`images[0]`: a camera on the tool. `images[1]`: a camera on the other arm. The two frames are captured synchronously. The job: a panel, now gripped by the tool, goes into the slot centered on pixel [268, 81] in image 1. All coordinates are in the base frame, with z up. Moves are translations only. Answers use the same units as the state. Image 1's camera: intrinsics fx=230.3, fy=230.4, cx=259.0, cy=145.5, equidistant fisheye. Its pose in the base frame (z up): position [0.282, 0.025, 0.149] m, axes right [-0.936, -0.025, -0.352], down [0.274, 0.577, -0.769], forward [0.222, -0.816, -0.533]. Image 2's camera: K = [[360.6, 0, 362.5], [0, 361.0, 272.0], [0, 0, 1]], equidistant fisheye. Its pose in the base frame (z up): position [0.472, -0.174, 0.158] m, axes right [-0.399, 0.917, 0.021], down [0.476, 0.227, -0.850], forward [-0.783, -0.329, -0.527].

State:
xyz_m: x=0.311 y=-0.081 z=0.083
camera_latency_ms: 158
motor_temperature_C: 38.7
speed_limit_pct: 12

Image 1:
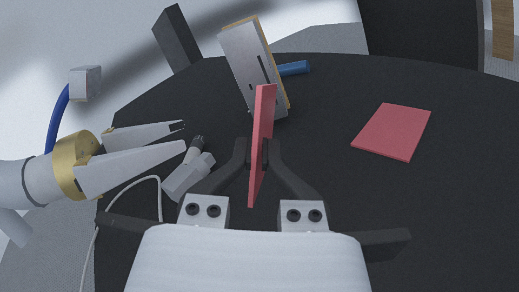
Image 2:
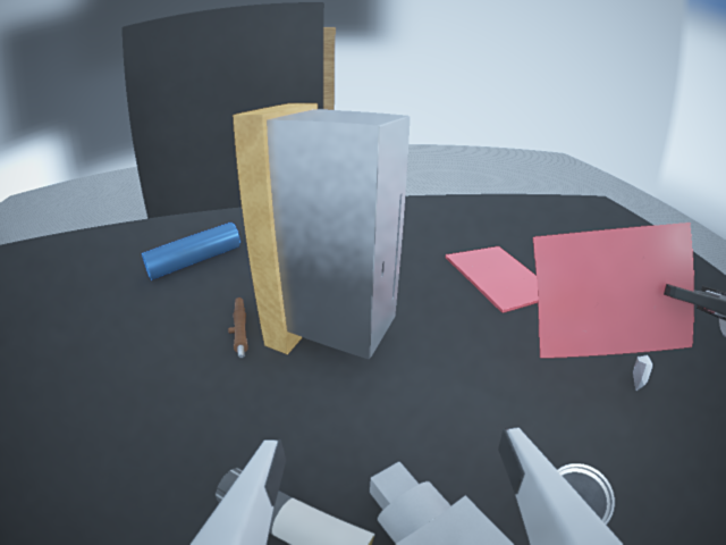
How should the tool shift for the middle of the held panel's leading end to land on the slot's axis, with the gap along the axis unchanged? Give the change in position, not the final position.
x=0.000 y=0.000 z=0.008
